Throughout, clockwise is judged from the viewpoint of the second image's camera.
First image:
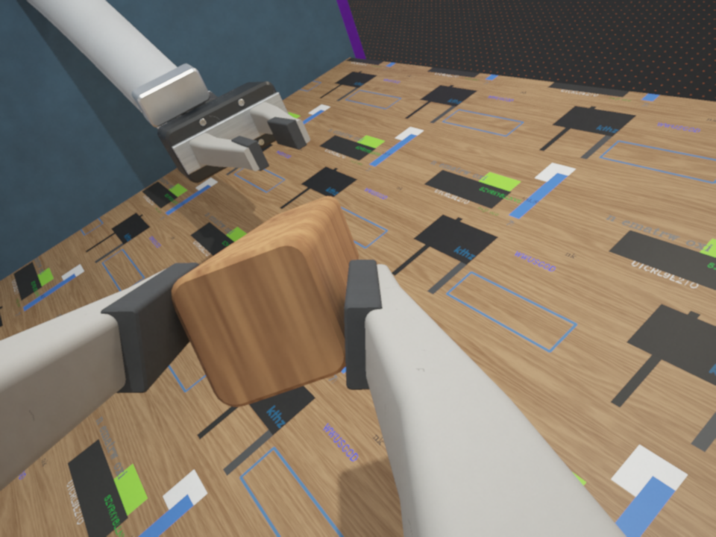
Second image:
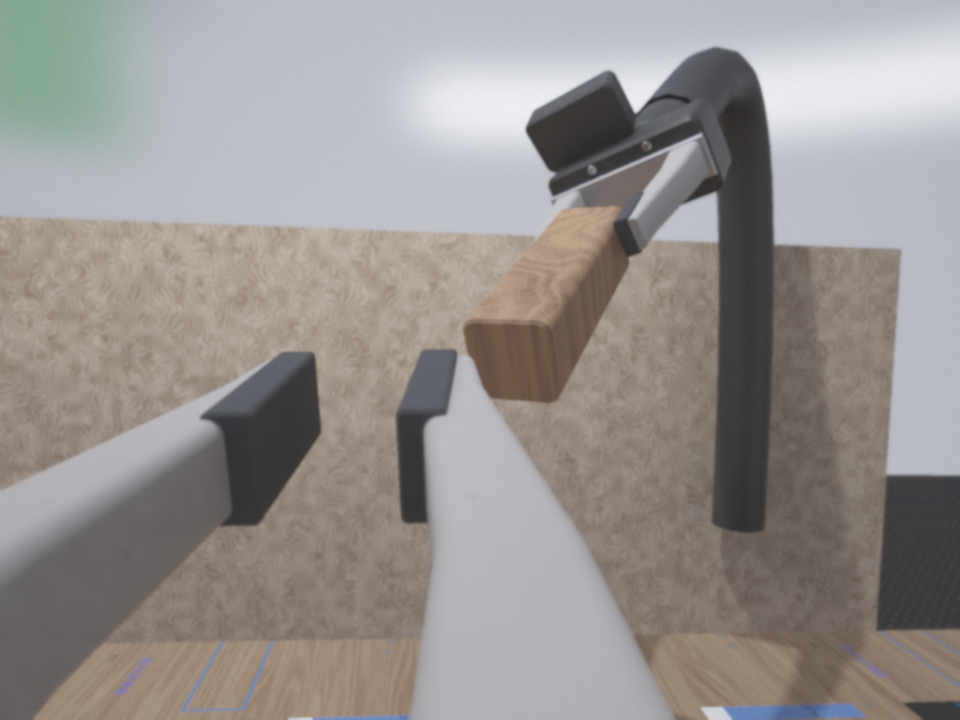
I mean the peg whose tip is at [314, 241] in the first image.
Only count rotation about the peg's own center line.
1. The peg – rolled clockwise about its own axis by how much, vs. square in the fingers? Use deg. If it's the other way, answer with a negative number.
19

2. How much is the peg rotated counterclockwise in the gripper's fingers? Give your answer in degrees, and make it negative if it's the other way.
-19
